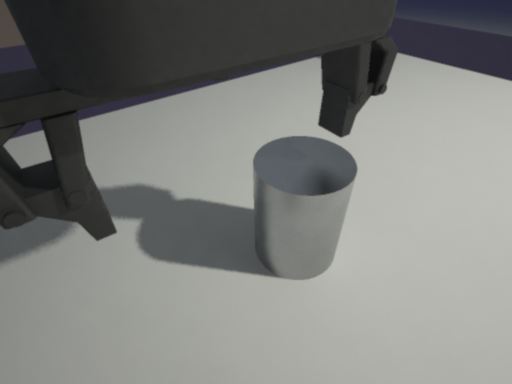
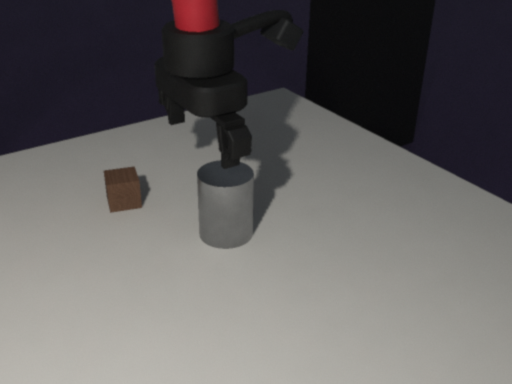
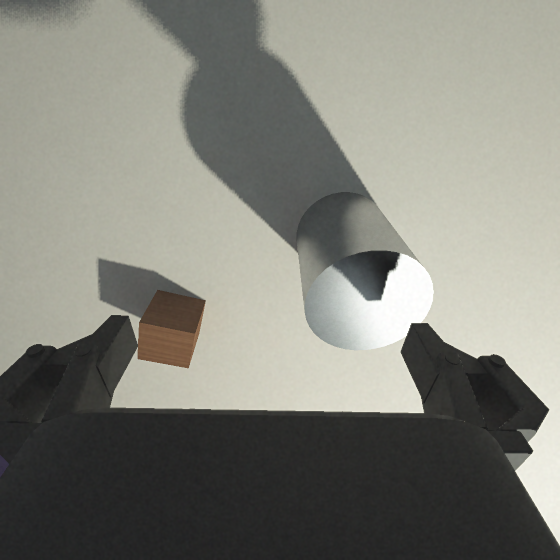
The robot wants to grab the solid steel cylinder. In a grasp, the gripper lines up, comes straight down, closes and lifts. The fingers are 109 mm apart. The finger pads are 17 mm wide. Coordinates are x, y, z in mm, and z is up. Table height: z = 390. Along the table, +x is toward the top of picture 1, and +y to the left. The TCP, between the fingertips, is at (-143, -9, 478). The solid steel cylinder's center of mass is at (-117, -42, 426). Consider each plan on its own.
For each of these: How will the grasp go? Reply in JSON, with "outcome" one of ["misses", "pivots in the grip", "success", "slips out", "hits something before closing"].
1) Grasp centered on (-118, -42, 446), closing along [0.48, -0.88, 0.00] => {"outcome": "success"}
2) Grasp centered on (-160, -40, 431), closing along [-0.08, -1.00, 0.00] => {"outcome": "misses"}
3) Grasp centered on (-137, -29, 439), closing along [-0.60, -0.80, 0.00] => {"outcome": "slips out"}
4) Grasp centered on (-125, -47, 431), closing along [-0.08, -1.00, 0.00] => {"outcome": "success"}
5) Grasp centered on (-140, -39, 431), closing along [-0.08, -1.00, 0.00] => {"outcome": "slips out"}
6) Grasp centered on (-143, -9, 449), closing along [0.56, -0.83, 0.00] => {"outcome": "hits something before closing"}
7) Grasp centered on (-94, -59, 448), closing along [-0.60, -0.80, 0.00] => {"outcome": "slips out"}
